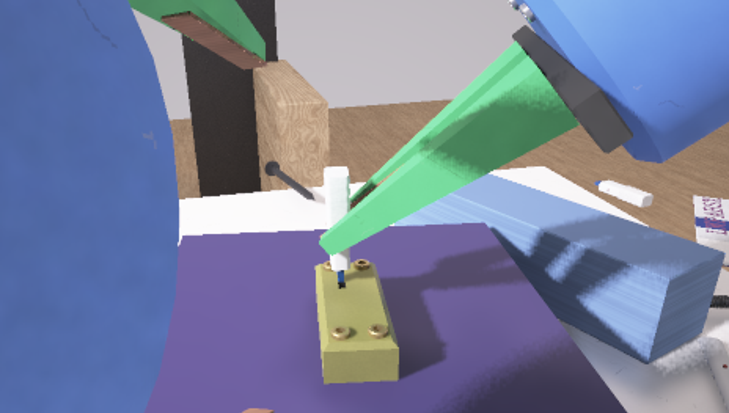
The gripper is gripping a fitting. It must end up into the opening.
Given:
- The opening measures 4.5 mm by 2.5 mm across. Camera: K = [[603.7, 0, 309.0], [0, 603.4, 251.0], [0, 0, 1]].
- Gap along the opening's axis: 0.3 mm

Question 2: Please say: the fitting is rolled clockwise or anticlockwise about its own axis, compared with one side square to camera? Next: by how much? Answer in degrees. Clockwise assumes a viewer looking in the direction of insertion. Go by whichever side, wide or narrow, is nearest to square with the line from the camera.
Hard to tell from this view: somewhere between 21° clockwise and 42° anticlockwise. A closer look or another angle would help.

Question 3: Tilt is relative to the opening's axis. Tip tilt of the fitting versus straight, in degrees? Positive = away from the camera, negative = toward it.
+3°

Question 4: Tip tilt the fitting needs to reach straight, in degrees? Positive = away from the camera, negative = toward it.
-3°

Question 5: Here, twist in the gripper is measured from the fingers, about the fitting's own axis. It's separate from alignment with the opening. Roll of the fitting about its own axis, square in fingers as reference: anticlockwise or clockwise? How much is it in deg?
Hard to tell from this view: somewhere between 23° clockwise and 40° anticlockwise. A closer look or another angle would help.

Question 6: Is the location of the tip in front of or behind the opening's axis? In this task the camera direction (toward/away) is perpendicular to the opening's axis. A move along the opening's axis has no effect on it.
Behind

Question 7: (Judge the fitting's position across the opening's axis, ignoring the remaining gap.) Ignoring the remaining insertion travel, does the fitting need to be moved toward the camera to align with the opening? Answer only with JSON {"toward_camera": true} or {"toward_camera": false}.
{"toward_camera": true}
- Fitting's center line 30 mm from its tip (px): [337, 199]
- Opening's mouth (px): [342, 285]
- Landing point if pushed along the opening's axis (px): [340, 279]
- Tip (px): [340, 279]
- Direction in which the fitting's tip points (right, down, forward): [0.06, 0.87, 0.48]

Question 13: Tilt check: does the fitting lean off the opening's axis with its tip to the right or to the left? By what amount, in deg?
Right, 1°

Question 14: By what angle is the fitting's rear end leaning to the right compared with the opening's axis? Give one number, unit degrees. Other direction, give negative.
-1

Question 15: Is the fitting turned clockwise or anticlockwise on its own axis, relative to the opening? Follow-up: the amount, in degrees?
Can't tell exactly from this view: probably between 21° clockwise and 42° anticlockwise. A closer look or another angle would help.
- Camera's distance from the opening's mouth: 20.6 cm

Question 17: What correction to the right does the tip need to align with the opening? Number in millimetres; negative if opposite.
0.4

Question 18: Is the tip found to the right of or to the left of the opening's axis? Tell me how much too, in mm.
Left, 0.4 mm
